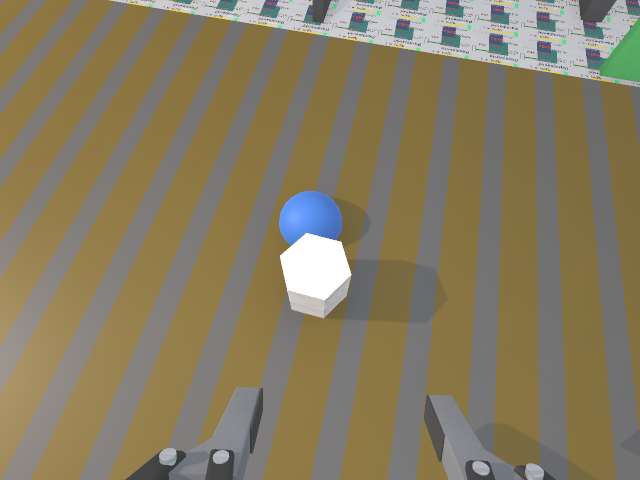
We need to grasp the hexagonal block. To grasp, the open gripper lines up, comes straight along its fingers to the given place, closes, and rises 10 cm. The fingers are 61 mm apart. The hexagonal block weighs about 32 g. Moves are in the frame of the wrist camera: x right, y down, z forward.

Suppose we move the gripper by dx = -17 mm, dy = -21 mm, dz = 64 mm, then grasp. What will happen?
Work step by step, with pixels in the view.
Open fingertips: (248, 312) and (361, 317)
Their height above the table: 18 mm
Way in: clear.
The fingers overlap it by 1 mm from their tips.
They only catch its edge, so the first finger pushes it aside.
Answer: A finger catches its edge, and pushes it aside.

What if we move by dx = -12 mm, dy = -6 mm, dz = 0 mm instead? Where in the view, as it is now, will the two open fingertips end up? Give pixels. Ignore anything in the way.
(229, 383) and (391, 390)

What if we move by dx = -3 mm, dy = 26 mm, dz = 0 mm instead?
(254, 469) and (416, 476)

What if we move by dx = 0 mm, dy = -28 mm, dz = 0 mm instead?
(262, 326) and (424, 332)
